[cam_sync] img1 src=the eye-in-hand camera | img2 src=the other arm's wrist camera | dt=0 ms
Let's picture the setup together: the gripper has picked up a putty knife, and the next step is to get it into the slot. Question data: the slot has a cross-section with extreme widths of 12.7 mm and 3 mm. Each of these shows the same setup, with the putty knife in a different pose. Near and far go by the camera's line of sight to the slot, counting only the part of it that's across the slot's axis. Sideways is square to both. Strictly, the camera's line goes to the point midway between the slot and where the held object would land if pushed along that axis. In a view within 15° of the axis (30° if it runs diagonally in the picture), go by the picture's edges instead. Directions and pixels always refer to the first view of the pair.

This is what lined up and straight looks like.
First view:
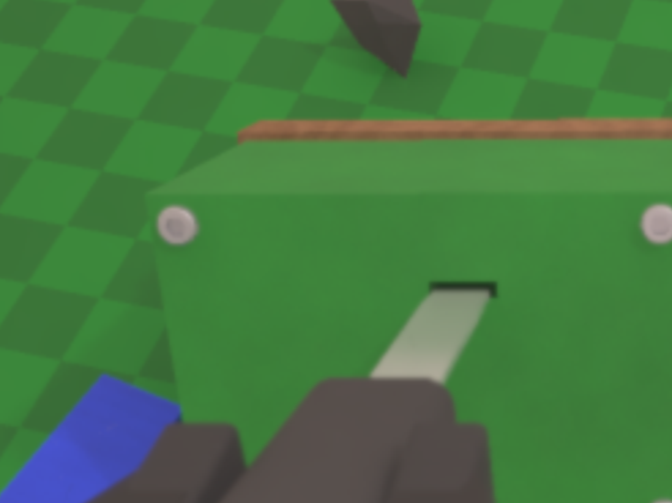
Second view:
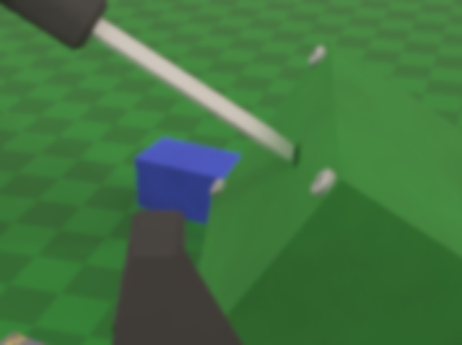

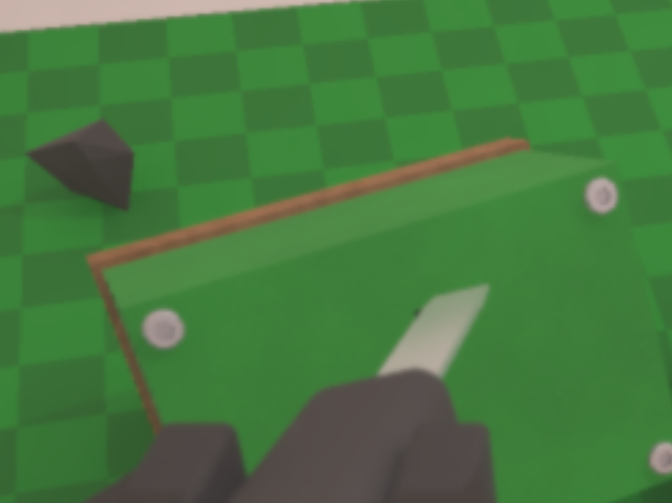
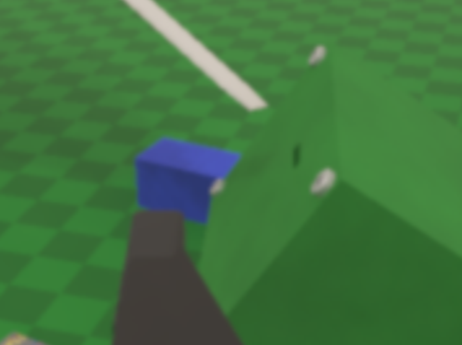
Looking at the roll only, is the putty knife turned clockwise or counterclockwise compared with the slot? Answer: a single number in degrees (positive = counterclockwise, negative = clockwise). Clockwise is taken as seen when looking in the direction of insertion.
+2

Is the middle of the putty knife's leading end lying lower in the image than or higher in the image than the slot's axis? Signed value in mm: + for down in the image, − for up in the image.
-4.1

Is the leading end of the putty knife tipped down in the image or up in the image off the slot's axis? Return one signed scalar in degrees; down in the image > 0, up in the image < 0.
-19

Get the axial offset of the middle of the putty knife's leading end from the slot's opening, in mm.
16.5

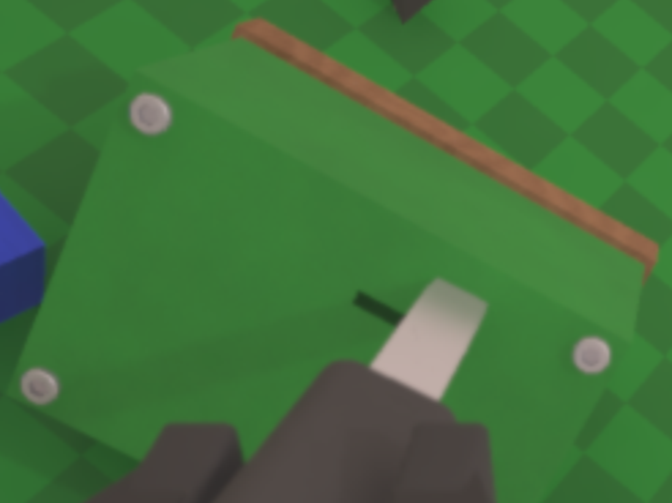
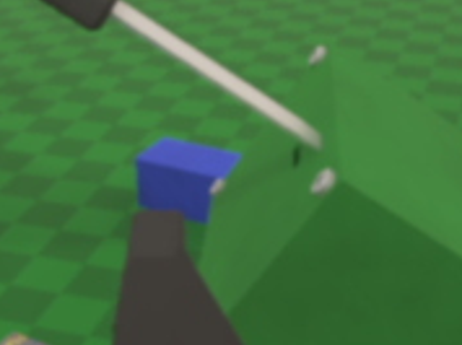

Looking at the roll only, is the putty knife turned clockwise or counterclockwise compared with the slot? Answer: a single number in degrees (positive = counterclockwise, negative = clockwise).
+2

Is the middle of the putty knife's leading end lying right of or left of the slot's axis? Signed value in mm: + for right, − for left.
+14.4

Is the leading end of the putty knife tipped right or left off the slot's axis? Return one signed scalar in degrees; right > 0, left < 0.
0

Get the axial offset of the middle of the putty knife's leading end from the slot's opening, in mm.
0.1

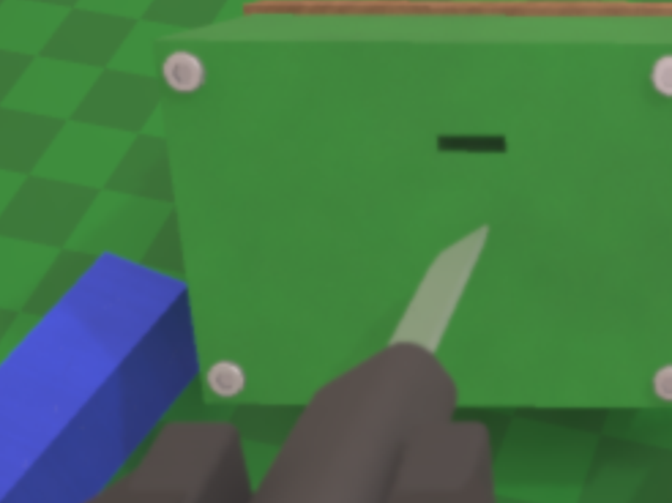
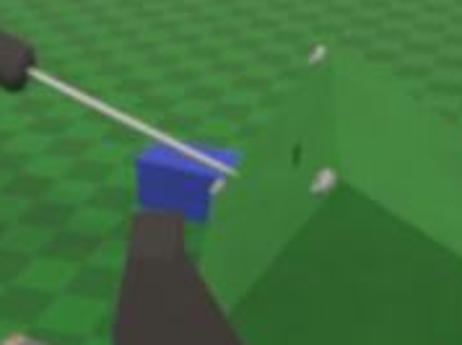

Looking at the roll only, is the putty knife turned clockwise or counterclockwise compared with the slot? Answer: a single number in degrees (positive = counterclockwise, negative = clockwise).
+32

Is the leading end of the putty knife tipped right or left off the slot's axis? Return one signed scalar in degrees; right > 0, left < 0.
+1

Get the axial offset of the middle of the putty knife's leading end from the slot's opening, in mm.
10.6

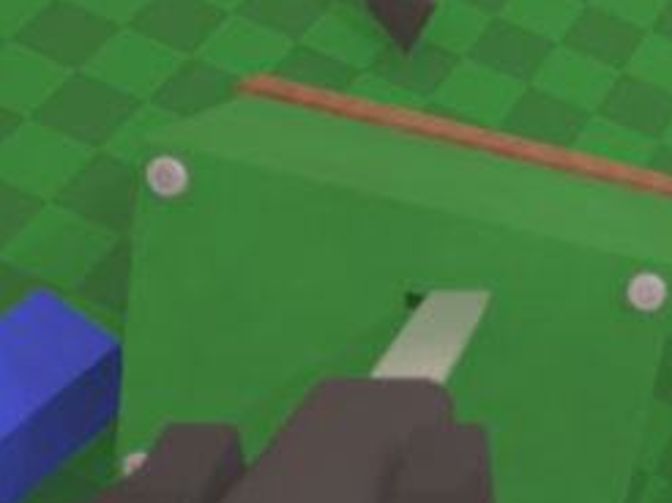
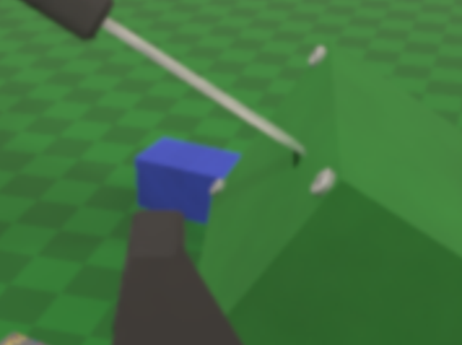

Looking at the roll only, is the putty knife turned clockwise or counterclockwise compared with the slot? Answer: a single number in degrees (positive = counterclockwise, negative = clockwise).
+14

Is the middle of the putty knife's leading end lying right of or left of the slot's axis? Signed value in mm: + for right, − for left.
+4.5

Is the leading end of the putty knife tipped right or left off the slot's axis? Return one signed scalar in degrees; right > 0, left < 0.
0

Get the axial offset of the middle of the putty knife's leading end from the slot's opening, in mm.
0.3

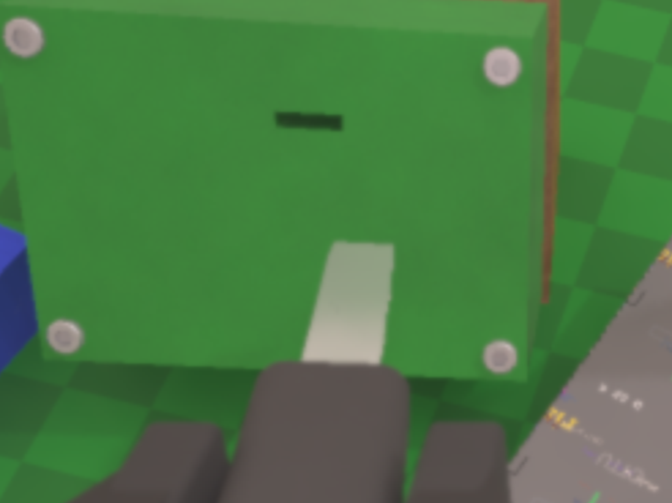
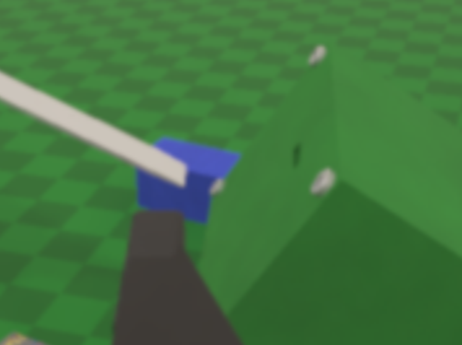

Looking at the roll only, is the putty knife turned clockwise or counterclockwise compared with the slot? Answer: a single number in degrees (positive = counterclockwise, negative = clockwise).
-2

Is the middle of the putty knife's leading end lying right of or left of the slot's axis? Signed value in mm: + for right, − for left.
+12.9

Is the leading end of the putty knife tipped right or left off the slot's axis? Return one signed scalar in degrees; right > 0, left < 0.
-6

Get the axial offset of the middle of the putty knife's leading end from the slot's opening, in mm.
24.7
